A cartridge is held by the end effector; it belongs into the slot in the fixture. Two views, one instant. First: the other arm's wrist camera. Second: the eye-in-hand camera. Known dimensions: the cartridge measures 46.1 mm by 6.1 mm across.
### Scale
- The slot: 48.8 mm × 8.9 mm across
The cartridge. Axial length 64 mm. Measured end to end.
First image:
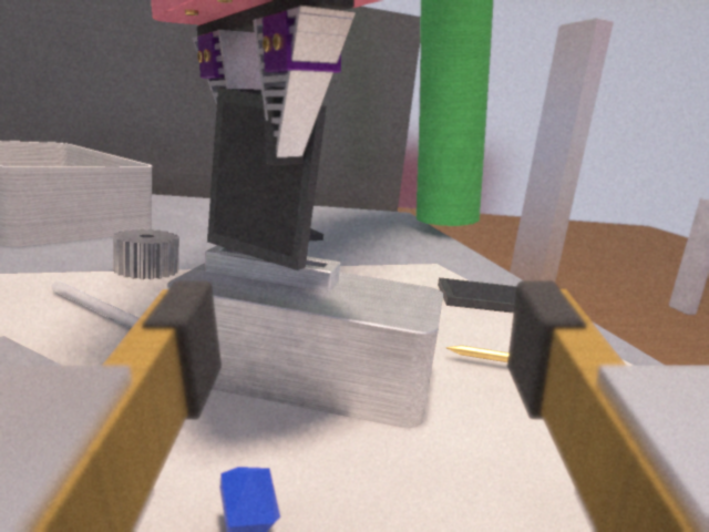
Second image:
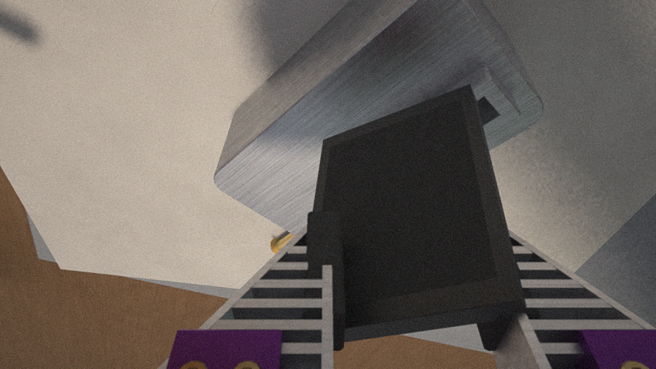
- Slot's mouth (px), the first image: (273, 256)
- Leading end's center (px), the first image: (254, 254)
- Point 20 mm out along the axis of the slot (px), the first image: (277, 213)
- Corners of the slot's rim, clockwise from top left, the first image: (219, 250), (227, 246), (328, 262), (323, 267)
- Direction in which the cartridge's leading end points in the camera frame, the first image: [-0.16, 0.94, 0.30]
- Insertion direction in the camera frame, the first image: [-0.12, 0.95, 0.28]
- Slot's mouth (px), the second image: (424, 148)
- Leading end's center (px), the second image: (395, 121)
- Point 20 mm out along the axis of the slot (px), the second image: (431, 193)
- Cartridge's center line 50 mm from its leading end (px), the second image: (398, 266)
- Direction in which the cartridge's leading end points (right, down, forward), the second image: [0.09, -0.73, 0.68]
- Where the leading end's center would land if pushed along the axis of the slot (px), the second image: (394, 111)
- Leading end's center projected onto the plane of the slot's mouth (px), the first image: (254, 265)

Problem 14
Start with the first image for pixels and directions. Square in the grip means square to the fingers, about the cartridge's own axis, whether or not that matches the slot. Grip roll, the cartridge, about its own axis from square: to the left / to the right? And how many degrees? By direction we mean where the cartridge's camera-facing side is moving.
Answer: Right, 30°

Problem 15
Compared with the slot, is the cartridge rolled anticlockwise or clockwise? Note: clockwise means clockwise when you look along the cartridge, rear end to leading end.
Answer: Clockwise

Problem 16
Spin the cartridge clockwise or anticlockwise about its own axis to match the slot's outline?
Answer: Anticlockwise

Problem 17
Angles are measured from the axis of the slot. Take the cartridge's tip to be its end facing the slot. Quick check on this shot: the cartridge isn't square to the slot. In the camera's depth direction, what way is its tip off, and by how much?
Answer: Away from the camera, 2°

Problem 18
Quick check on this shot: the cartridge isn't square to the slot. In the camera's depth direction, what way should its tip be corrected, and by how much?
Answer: Toward the camera, 2°

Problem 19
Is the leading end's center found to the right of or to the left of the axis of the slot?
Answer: Left

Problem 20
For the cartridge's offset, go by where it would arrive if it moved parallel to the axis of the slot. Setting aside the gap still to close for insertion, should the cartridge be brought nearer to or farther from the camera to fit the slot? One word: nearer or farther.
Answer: farther

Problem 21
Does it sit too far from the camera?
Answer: No.

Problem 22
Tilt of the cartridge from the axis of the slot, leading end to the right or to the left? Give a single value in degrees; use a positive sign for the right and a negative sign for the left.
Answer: -2

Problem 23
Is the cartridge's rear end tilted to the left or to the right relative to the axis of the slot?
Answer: Right

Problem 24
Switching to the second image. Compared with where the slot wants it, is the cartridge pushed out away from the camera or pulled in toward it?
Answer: Pulled in

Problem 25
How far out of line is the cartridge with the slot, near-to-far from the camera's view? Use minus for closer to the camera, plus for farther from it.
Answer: -16.8 mm
